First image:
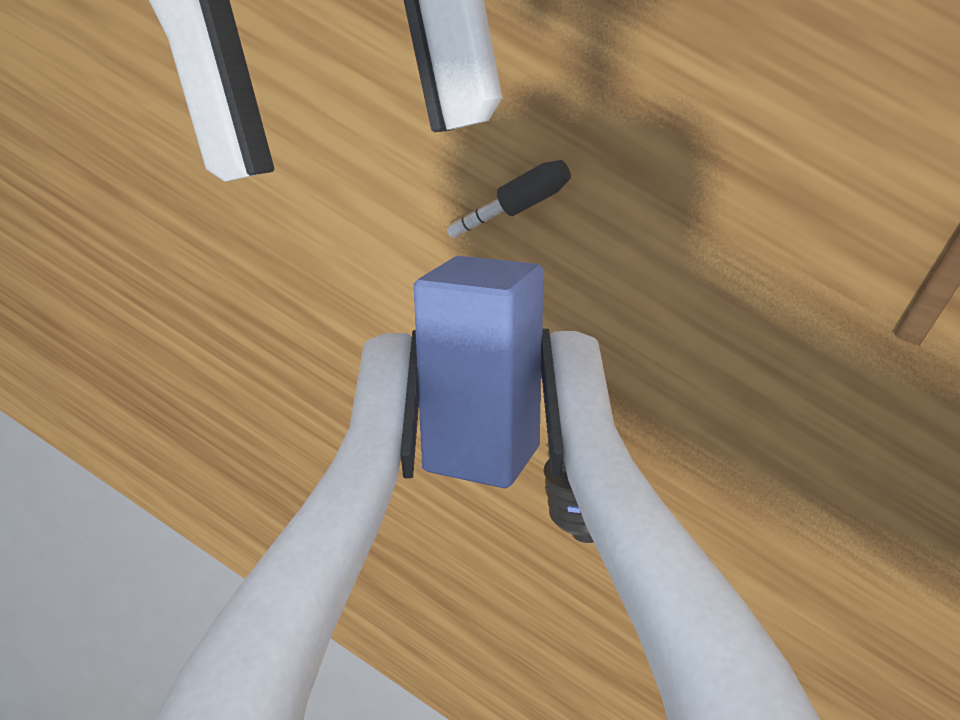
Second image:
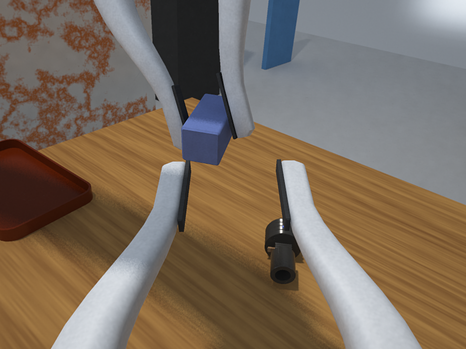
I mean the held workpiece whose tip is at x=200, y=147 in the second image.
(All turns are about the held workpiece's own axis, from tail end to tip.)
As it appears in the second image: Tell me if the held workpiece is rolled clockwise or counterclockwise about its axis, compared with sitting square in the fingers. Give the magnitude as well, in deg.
clockwise, 22.8°
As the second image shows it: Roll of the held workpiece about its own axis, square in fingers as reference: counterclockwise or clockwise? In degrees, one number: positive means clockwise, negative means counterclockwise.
22.8
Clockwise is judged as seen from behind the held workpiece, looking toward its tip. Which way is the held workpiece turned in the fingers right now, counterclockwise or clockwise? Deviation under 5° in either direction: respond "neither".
counterclockwise
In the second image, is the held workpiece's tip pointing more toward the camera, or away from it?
toward
